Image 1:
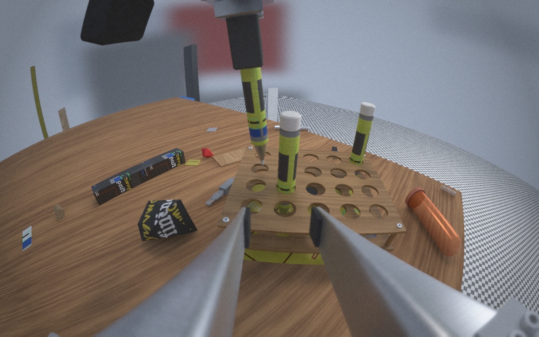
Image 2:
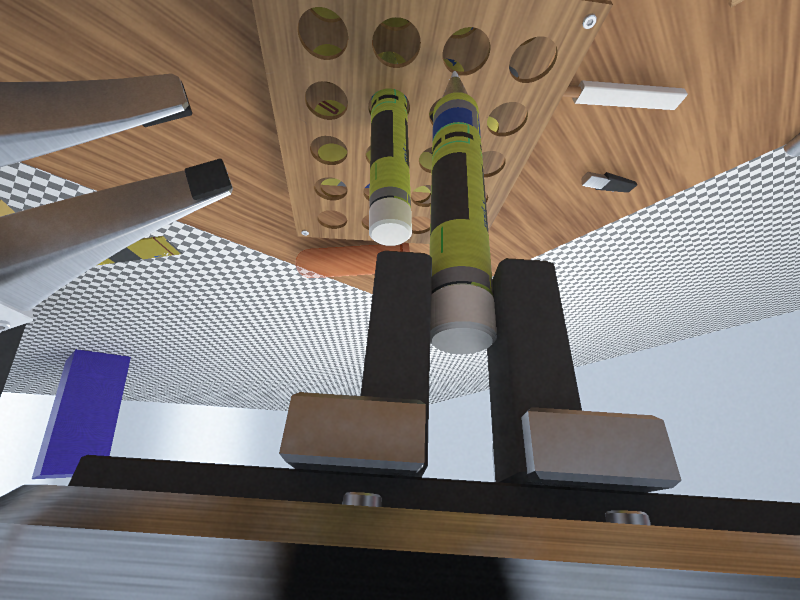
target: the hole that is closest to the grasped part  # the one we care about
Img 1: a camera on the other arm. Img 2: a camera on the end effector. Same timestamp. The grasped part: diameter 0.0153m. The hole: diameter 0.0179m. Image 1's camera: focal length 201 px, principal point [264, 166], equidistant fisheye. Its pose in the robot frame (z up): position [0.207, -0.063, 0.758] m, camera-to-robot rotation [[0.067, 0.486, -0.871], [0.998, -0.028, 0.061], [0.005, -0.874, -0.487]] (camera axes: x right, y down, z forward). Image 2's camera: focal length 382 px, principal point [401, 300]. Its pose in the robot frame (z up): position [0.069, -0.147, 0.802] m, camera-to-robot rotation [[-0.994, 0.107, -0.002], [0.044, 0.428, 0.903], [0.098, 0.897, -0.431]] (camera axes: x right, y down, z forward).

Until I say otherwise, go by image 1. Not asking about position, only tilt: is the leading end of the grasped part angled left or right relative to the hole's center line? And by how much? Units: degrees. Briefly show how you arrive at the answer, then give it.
Leading end at [262, 164]
50 mm back along its center line: [256, 116]
If it were straight, that would be at [262, 114]
The difference has a component of 6.0 px left
At about 1.21 px/mm, that's 6.0 / 1.21 = 5.0 mm
Its tail end leans asin(5.0 / 50) = 6° that way, so its leading end points right
So: 6° right
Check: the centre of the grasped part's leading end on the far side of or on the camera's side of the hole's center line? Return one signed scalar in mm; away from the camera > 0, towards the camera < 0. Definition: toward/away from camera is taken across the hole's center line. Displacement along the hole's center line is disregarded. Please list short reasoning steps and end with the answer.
Image 1: leading end at [262, 164], hole at [259, 168]
Image 2: leading end at [454, 73], hole at [466, 52]
Let g be the gap along the axis, d the offset away from image 1's camera, and s the offset to the right in image 1
s ≈ 3.0 mm
In image 1 it looks 3.6 mm out along the axis: 0.83 g + 0.56 d - 0.01 s = 3.6
In image 2 it looks -5.3 mm across the axis (right is positive): 0.95 d - 0.3 s = -5.3
Solving: g = 7.5 mm, d = -4.6 mm
So: -4.6
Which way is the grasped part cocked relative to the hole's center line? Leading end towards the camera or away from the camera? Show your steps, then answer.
If it were straight, the grasped part would be seen about 57° from end-on
It's seen about 53° from end-on
Its tail end leans 57 - 53 = 4° towards the camera, so its leading end points away from the camera
So: Away
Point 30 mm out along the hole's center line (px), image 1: [259, 141]
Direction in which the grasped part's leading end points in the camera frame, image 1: [0.10, 0.78, 0.62]
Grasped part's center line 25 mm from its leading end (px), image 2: [455, 112]
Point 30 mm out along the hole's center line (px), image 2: [474, 106]
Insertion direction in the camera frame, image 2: [-0.02, -0.90, 0.44]
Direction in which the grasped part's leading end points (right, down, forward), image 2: [0.06, -0.85, 0.53]
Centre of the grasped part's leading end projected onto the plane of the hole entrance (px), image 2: [453, 60]
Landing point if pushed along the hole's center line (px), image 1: [262, 171]
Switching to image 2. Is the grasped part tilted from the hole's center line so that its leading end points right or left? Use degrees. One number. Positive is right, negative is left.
3
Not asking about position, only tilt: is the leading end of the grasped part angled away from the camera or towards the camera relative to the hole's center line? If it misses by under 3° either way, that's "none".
Away
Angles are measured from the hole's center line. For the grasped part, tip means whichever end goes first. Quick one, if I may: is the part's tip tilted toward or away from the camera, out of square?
Away
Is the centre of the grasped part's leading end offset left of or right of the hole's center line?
Left
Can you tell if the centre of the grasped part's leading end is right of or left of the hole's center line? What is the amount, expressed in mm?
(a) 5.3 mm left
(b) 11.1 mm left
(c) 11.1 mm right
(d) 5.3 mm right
a
